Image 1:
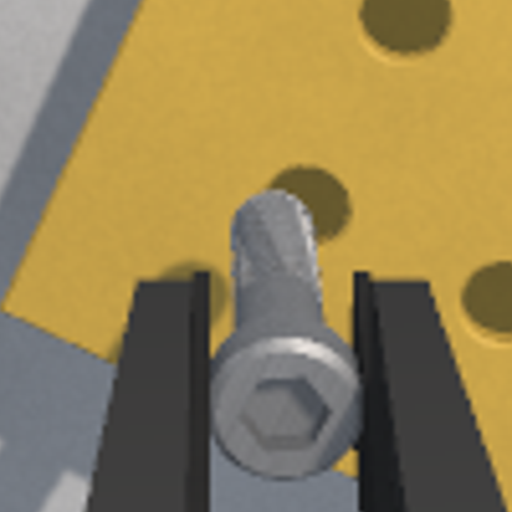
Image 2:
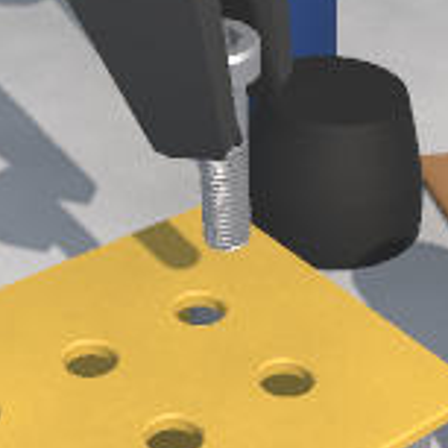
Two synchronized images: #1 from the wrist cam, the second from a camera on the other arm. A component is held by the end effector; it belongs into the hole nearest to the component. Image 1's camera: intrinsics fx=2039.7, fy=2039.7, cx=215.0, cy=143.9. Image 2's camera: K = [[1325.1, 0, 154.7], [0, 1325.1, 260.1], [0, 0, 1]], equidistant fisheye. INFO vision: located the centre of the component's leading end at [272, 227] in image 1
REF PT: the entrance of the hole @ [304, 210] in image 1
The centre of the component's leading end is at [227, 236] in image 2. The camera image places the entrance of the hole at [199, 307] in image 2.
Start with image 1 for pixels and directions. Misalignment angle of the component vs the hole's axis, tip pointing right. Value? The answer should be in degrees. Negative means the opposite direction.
-8
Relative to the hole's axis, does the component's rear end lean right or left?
right
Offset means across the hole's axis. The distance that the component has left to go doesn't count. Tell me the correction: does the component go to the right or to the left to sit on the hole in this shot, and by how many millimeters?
To the right, 2.0 millimeters
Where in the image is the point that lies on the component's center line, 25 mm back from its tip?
[283, 382]
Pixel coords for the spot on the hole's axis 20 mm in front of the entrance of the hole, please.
[277, 314]
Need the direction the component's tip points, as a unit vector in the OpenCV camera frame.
[0.00, -0.33, 0.94]
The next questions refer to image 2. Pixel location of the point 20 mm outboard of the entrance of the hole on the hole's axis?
[203, 176]
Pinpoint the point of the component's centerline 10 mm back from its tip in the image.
[224, 173]
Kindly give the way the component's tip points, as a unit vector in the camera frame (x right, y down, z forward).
[0.07, 0.74, 0.67]
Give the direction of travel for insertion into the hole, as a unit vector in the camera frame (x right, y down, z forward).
[0.00, 0.81, 0.58]
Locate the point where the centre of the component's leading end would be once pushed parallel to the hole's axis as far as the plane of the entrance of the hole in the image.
[224, 309]
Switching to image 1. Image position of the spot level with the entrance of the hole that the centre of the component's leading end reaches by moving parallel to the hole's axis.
[288, 174]
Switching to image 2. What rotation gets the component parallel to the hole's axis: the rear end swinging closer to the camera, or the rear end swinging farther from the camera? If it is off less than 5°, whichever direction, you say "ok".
farther
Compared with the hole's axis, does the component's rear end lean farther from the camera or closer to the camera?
closer
